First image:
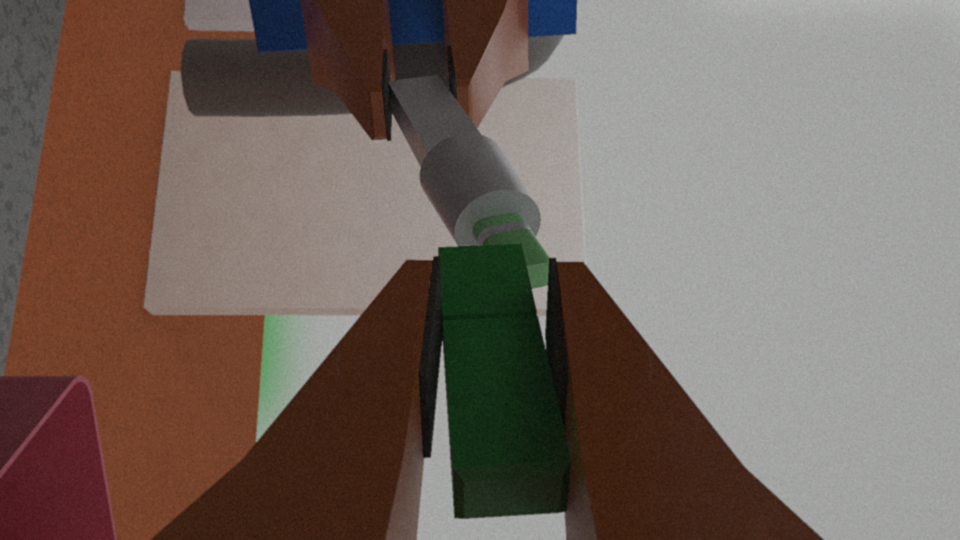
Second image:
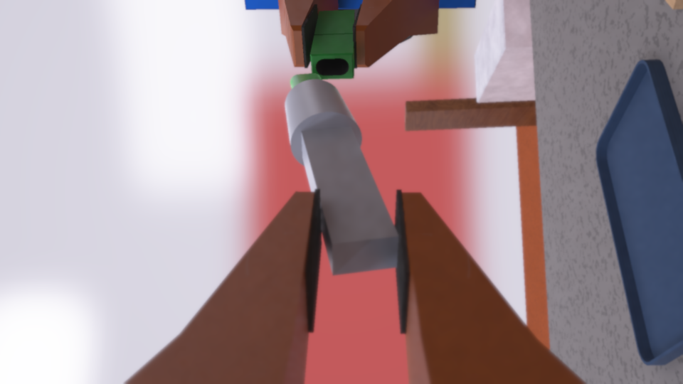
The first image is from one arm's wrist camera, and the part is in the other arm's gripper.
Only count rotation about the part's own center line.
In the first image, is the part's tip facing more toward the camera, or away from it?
toward
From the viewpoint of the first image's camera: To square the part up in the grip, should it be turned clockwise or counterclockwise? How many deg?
0 degrees
